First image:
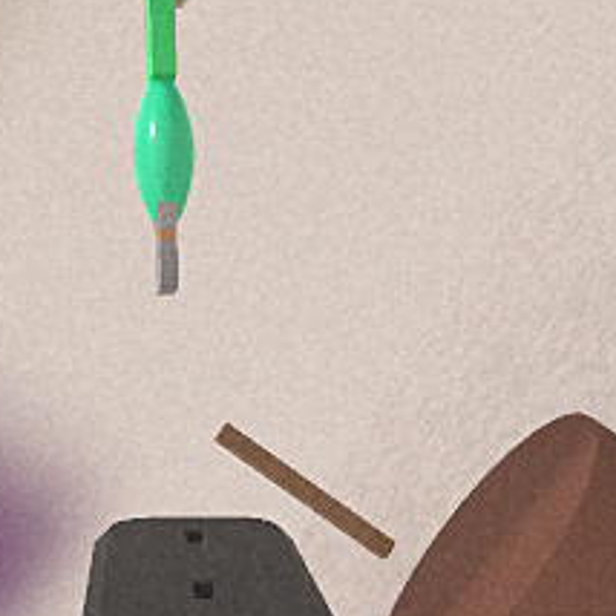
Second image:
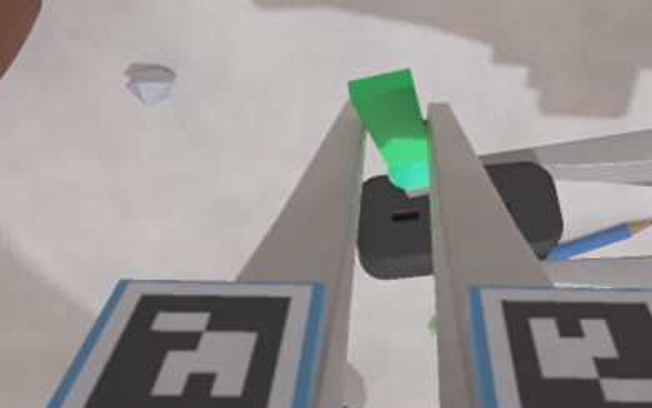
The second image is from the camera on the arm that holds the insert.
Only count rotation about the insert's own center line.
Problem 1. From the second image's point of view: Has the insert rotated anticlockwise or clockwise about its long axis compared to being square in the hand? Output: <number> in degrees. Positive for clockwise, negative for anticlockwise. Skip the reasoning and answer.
-10.9
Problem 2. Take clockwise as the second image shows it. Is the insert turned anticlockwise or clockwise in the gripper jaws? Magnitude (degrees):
10.9° anticlockwise
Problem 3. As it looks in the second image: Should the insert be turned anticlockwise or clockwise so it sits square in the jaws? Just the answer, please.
clockwise
